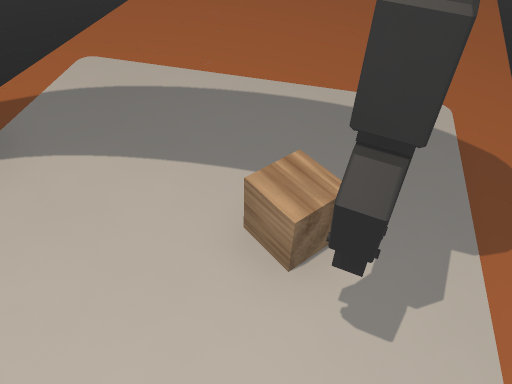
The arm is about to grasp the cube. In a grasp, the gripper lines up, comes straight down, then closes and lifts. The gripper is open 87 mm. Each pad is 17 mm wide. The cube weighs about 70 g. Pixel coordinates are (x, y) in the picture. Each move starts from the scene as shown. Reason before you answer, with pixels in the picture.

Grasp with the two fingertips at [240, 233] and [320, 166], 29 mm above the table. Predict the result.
Way in: clear.
The fingers overlap it by 20 mm from their tips.
Width at the pads: 51 mm
Once gripped, the pads press on it about 10° from head-on.
Weight: about 70 g
Center of mass: [294, 209], 10 mm horizontally from the middle of where it's gripped
The pads can hold that.
Answer: It's held firmly, and lifts cleanly.

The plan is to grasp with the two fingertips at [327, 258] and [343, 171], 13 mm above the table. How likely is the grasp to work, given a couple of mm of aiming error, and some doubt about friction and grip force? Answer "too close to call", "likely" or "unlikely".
Way in: clear.
The fingers overlap it by 36 mm from their tips.
They meet a corner or a slope.
That's too steep for friction to hold.
Answer: unlikely

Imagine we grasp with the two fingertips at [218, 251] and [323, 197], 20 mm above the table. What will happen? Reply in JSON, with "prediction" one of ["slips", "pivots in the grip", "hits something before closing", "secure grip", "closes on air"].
Way in: clear.
The fingers overlap it by 29 mm from their tips.
Width at the pads: 48 mm
Once gripped, the pads press on it head-on.
Weight: about 70 g
Center of mass: [294, 209], 1 mm horizontally from the middle of where it's gripped
The pads can hold that.
Answer: {"prediction": "secure grip"}

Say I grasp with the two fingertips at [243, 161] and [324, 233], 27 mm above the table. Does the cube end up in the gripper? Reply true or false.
Way in: clear.
The fingers overlap it by 22 mm from their tips.
Width at the pads: 48 mm
Once gripped, the pads press on it head-on.
Weight: about 70 g
Center of mass: [294, 209], 1 mm horizontally from the middle of where it's gripped
The pads can hold that.
Answer: true

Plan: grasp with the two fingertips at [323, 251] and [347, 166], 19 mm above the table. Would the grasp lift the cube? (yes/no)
Way in: clear.
The fingers overlap it by 30 mm from their tips.
They meet a corner or a slope.
That's too steep for friction to hold.
Answer: no
